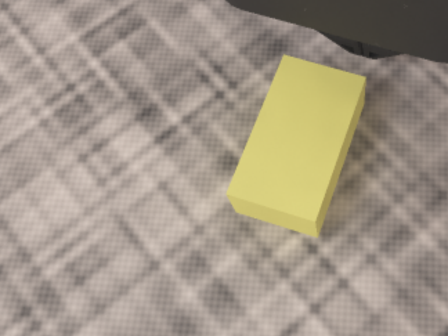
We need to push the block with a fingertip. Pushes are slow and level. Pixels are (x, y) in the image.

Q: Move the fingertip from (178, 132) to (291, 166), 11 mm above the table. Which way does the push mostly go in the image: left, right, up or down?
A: right

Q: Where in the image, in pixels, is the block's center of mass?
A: (300, 145)

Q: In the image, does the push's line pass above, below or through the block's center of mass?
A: Below it

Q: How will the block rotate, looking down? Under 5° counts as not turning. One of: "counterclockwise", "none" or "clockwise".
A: counterclockwise
